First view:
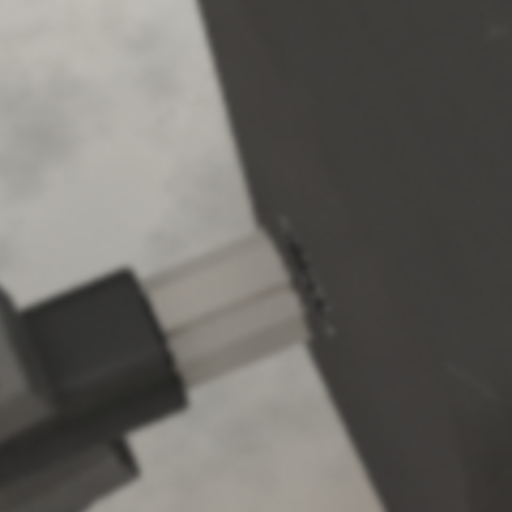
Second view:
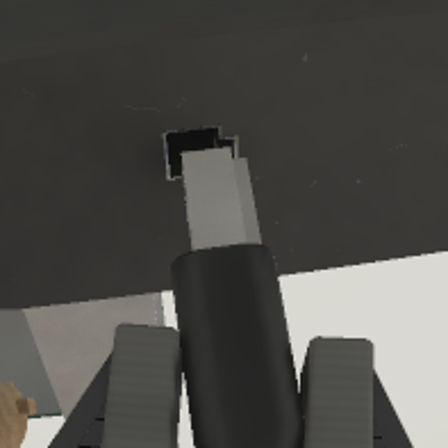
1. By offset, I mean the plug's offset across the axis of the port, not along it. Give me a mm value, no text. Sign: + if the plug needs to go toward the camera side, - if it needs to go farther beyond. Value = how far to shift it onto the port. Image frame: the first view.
-1.7
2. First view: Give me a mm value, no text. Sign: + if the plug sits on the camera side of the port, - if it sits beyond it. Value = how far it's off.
1.7
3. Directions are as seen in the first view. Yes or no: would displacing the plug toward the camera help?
No
